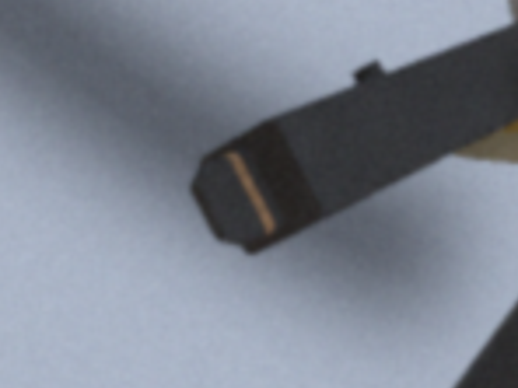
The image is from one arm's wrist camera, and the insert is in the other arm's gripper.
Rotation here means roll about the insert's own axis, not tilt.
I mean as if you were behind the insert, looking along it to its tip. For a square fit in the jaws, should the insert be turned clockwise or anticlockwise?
Anticlockwise
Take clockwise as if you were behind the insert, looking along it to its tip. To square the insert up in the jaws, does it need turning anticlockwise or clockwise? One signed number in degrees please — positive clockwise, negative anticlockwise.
-10
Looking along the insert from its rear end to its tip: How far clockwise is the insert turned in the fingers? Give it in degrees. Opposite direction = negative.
10
